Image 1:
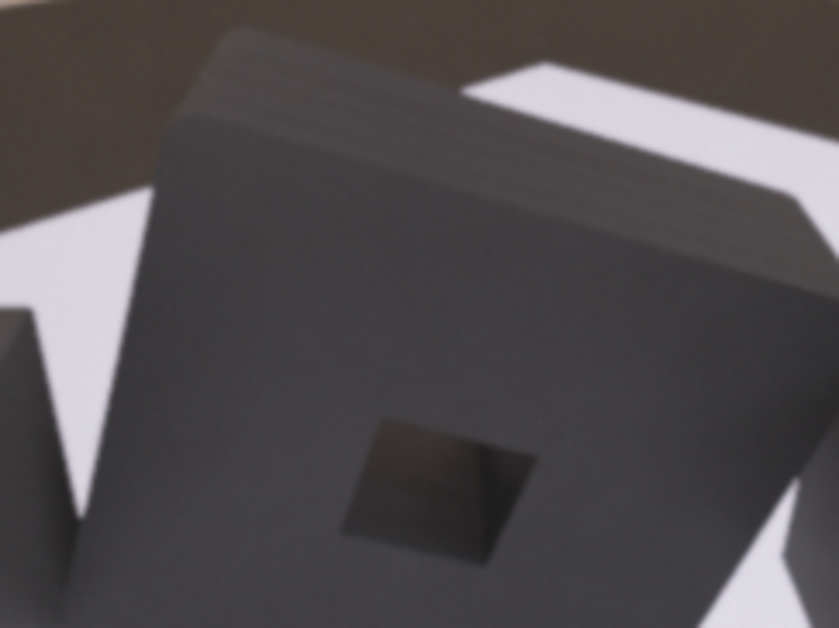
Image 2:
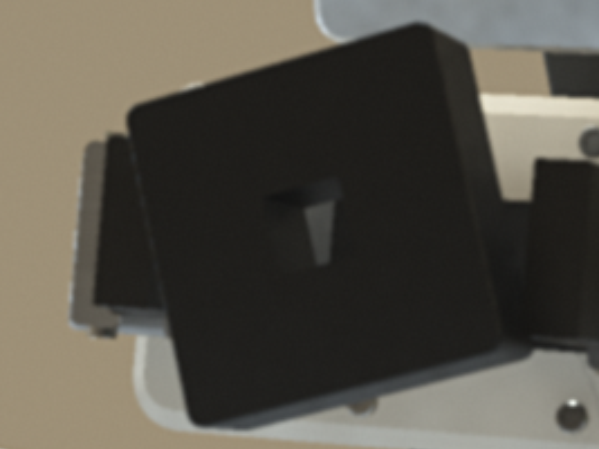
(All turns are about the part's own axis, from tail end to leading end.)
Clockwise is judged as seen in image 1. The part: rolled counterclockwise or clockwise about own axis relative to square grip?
clockwise
